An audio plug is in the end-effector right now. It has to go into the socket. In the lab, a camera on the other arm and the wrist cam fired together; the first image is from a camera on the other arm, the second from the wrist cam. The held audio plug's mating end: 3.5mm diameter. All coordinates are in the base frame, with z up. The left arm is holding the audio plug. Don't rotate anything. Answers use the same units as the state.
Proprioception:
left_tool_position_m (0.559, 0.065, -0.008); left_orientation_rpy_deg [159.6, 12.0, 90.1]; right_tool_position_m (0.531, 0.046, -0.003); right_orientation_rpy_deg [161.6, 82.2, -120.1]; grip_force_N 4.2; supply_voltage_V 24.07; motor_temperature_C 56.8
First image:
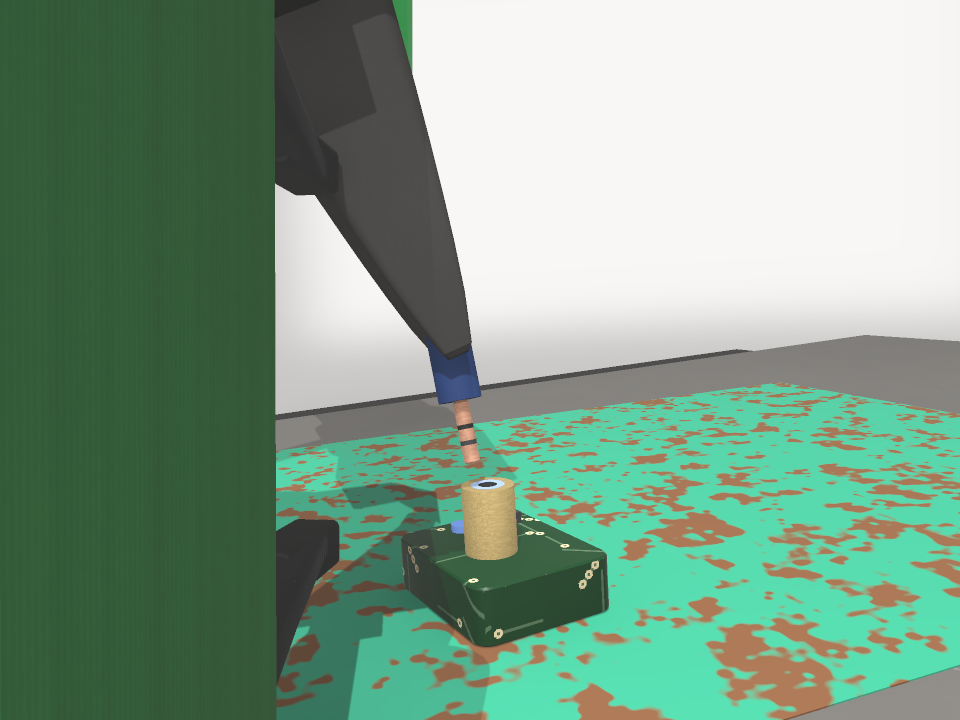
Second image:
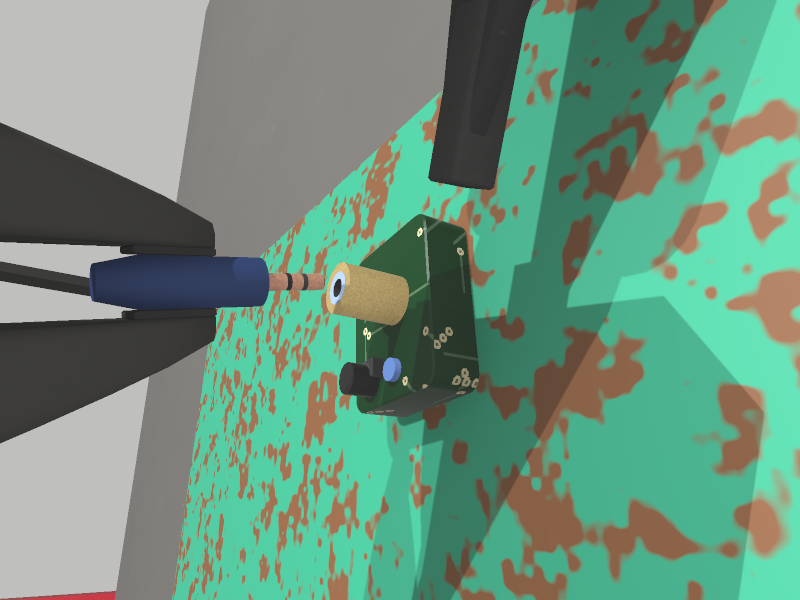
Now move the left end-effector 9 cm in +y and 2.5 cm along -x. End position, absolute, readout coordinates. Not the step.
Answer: (0.534, 0.155, -0.008)
